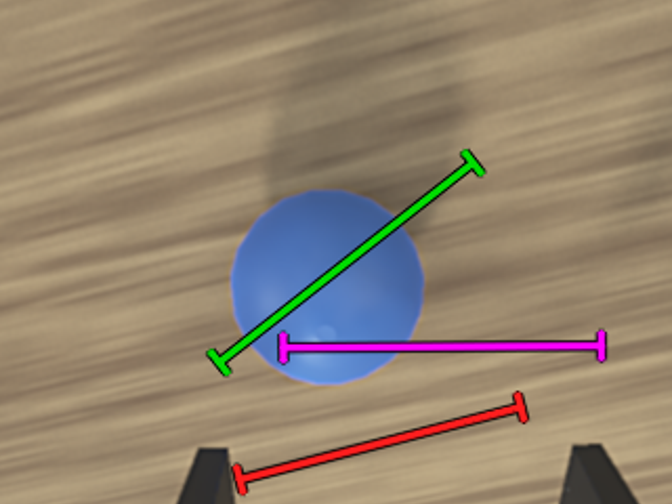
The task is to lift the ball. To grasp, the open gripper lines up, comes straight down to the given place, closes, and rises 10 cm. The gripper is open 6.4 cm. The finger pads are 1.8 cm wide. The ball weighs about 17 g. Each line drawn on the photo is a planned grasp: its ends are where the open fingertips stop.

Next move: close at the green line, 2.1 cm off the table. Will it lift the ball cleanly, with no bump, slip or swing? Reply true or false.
true
